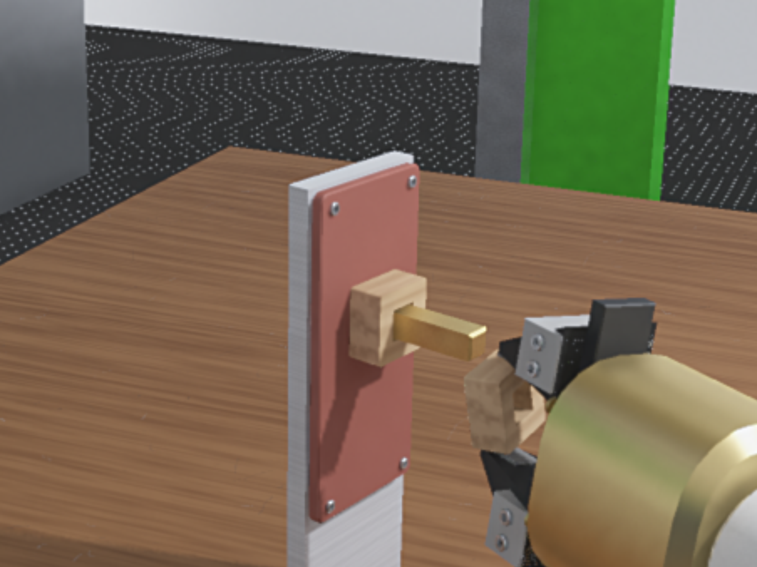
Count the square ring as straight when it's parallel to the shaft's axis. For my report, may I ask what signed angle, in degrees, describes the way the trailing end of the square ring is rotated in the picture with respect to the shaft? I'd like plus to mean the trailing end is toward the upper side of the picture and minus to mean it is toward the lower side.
+7.6°
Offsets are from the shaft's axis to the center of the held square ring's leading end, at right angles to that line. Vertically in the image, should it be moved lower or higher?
Higher
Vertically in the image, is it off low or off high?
Low
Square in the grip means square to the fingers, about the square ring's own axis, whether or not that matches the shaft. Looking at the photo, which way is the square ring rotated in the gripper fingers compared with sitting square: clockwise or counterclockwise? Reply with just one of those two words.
counterclockwise
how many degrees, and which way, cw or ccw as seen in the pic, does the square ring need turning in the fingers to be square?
14.6° cw
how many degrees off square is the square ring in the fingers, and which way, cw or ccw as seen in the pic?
14.6° ccw
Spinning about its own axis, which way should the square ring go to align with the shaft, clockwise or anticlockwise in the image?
It should go clockwise.
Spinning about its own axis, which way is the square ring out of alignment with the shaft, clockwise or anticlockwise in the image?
It's out anticlockwise.
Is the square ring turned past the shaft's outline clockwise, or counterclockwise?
counterclockwise
